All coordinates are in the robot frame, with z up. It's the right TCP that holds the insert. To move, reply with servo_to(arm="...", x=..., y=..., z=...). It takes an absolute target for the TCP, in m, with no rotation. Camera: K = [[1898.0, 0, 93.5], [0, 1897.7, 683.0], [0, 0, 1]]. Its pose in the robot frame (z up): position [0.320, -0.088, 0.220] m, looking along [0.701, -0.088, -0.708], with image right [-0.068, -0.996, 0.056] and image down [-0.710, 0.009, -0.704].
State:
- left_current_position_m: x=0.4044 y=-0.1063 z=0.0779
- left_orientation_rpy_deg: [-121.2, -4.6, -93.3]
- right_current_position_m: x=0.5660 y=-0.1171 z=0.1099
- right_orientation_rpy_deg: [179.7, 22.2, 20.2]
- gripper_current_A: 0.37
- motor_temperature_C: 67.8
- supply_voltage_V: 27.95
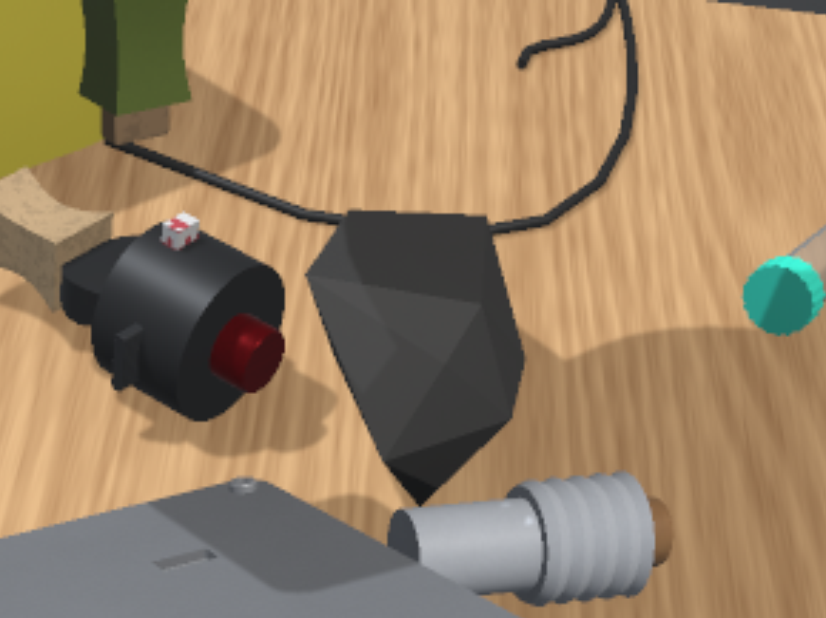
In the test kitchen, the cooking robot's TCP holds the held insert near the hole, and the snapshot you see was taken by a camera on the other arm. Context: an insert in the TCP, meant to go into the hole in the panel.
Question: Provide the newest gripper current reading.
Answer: 0.37 A
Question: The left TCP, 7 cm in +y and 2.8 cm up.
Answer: servo_to(arm="left", x=0.4044, y=-0.0363, z=0.1059)
